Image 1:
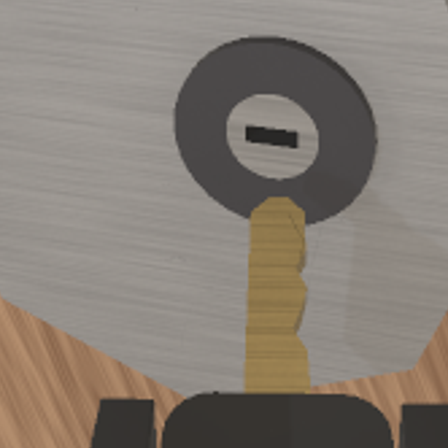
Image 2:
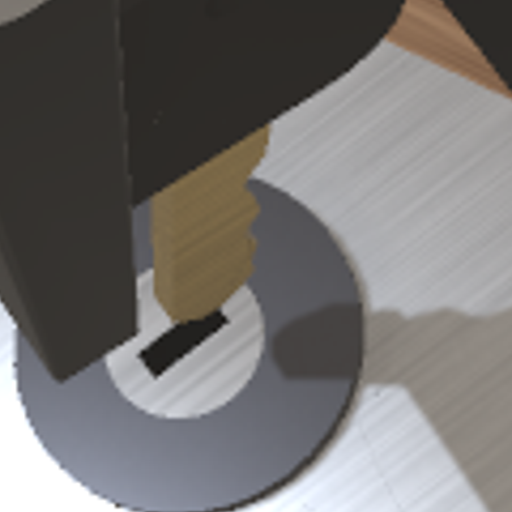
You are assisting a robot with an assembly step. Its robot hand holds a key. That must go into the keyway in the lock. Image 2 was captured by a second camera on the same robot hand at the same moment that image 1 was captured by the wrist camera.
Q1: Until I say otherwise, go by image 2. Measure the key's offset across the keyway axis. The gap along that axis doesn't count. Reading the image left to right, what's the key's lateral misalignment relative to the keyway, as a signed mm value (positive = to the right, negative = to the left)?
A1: +4.6 mm

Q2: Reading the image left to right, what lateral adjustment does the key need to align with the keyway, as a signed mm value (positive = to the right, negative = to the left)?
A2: -4.6 mm

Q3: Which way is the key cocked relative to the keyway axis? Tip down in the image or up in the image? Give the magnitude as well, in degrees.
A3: Down, 1.2°
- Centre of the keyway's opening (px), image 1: (272, 136)
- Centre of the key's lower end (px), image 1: (279, 203)
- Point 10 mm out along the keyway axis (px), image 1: (254, 177)
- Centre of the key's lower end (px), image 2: (205, 297)
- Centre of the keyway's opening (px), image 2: (183, 338)
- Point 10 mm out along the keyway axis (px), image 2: (150, 301)
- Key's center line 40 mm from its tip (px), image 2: (214, 55)
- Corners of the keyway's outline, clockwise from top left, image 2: (136, 354), (211, 296), (229, 321), (155, 379)
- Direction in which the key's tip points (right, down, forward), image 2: [0.00, 0.23, 0.97]
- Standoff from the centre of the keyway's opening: 11.0 mm
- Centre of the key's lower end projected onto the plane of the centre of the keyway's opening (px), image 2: (237, 338)
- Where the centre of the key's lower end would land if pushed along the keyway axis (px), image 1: (296, 158)

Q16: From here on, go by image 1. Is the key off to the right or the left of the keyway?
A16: It's off to the right.
